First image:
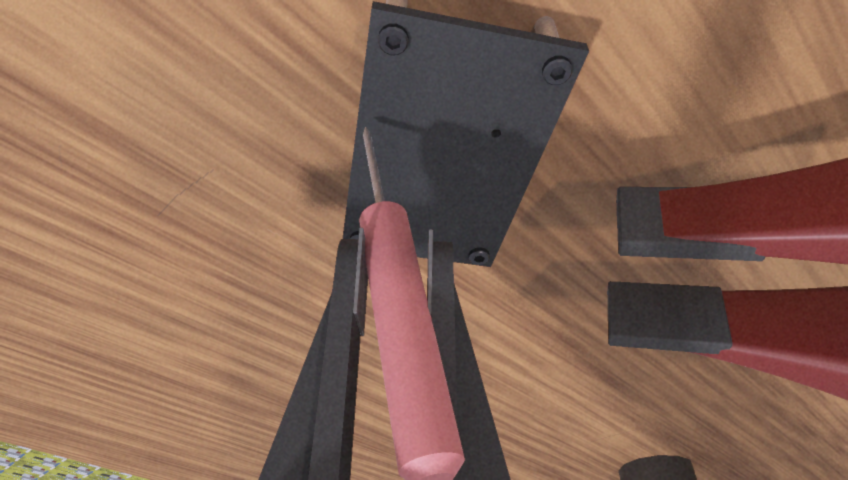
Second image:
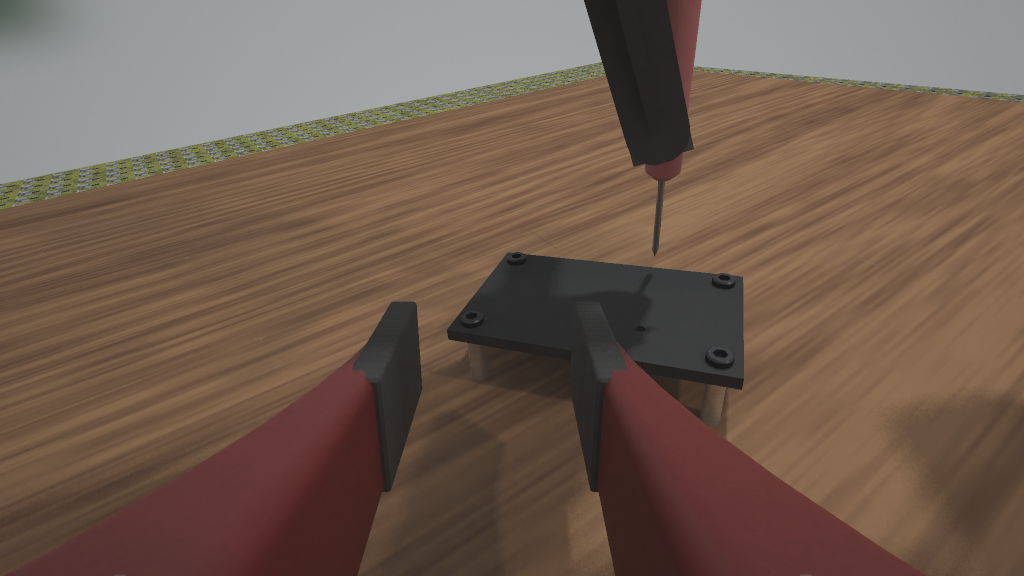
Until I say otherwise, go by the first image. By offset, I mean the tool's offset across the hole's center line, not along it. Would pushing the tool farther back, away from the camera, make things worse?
No

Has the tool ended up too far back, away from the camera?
No

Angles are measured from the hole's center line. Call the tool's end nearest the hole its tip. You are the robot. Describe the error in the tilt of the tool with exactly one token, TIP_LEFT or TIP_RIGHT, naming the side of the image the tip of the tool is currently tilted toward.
TIP_LEFT

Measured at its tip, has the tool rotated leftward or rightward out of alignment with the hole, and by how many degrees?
Leftward, 11°

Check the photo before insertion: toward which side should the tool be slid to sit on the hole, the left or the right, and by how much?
The right, 32 mm

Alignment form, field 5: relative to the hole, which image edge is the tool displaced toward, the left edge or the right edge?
Left edge
